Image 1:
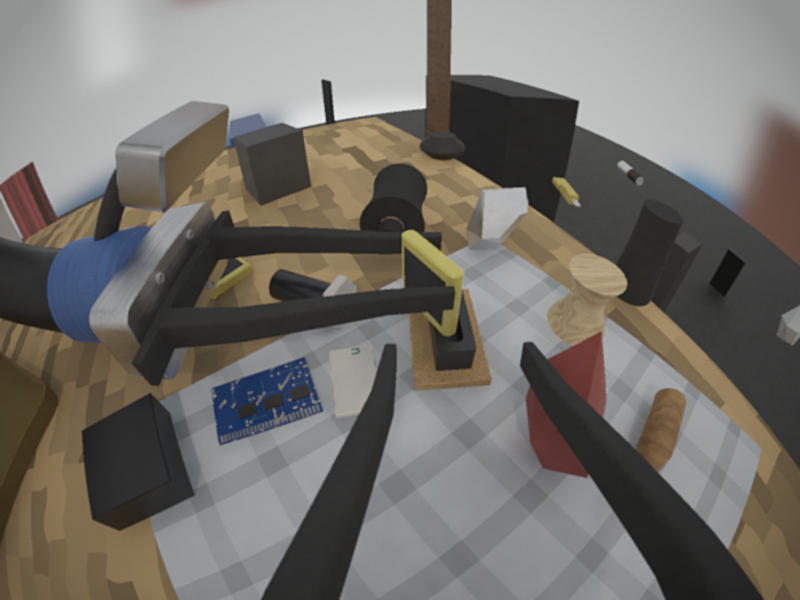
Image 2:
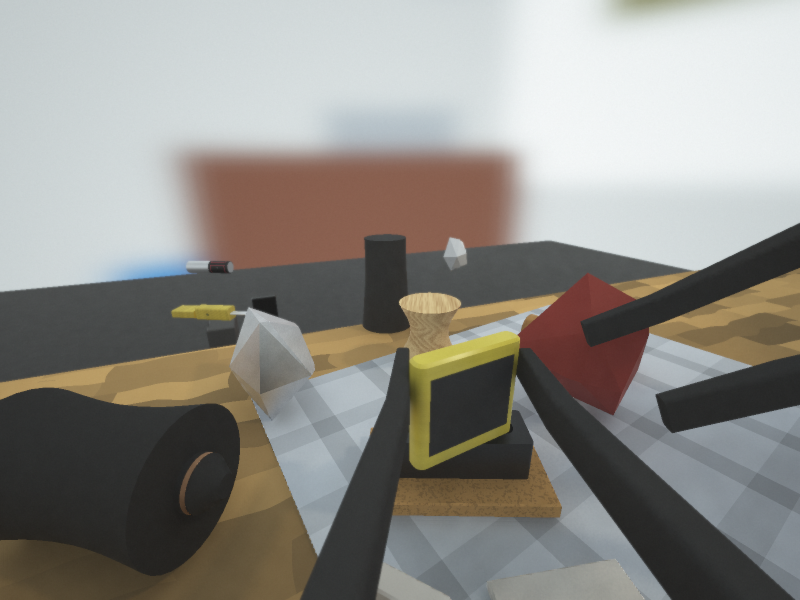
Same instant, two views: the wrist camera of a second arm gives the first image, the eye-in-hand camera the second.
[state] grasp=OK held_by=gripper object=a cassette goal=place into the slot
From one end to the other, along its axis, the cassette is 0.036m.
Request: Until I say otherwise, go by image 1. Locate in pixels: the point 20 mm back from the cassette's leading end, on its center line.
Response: (429, 280)
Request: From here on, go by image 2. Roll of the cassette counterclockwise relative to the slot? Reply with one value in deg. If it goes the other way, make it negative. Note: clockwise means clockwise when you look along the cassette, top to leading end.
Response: 30
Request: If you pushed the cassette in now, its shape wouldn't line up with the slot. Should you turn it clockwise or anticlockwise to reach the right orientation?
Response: Turn it clockwise.
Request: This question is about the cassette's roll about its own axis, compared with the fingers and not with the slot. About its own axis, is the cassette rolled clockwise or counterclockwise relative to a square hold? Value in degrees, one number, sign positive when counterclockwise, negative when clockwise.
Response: 30
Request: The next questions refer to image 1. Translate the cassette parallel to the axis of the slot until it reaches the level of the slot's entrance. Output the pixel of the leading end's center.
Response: (427, 312)
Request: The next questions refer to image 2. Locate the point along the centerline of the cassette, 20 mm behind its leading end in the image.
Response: (465, 393)
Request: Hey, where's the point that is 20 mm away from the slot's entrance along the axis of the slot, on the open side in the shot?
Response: (460, 377)
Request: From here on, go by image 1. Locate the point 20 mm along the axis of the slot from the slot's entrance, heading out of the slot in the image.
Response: (453, 281)
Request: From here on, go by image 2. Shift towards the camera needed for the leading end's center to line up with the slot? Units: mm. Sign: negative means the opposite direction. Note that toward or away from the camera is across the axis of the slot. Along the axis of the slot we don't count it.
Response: -10.9
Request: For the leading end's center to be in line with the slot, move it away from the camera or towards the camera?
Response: away
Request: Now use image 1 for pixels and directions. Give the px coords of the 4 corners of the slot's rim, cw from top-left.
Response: (437, 285), (452, 285), (464, 341), (446, 342)
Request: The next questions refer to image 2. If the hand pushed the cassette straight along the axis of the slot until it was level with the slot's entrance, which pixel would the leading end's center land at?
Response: (461, 447)
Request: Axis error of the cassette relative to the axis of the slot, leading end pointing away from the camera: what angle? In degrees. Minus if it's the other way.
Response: 0
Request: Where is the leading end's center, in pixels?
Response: (462, 444)
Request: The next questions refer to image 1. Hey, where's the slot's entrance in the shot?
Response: (449, 311)
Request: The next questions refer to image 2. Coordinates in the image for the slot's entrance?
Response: (457, 425)
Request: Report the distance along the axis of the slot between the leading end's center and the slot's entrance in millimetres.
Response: 1.2 mm
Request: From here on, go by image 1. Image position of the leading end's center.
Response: (428, 310)
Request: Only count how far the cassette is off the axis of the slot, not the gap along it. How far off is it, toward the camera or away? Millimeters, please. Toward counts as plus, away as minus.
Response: +2.1 mm
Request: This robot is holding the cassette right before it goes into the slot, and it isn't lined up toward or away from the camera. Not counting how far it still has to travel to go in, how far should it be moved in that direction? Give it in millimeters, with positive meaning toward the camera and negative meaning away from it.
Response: -2.1 mm
